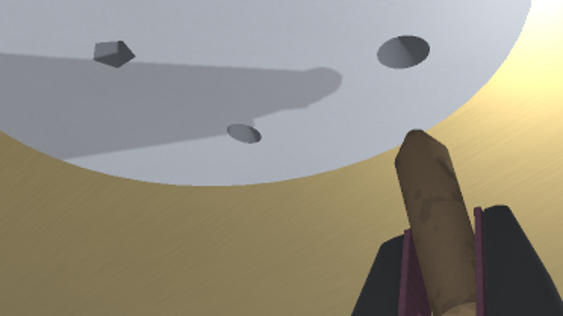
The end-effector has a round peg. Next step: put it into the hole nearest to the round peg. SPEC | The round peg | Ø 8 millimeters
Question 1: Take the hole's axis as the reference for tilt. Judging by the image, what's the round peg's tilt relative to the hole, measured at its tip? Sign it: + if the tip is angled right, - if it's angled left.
-4.5°
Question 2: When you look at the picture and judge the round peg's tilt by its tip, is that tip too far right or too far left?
The tip is too far left.
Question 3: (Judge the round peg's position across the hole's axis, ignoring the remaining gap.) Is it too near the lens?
Yes
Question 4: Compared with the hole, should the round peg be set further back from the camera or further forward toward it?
Further back
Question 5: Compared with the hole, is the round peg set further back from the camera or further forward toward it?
Further forward
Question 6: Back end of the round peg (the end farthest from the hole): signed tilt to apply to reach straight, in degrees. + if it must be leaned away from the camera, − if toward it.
11.1°
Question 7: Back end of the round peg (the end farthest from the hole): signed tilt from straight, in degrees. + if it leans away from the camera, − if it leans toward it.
-11.1°
